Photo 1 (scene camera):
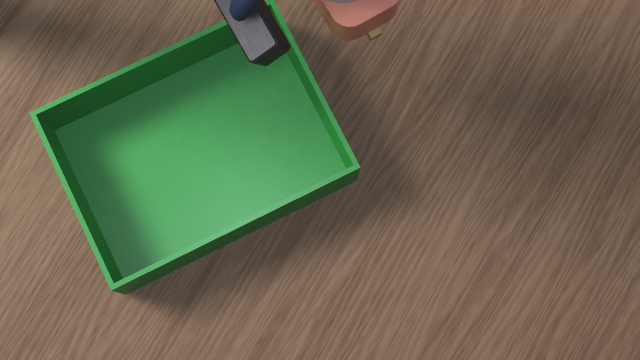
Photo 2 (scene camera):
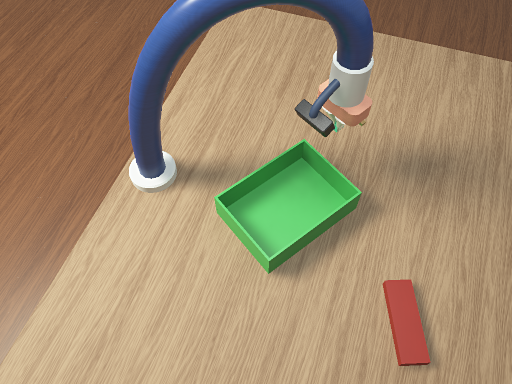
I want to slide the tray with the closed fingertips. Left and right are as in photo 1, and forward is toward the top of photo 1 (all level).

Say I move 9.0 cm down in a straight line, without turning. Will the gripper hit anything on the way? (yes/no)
no
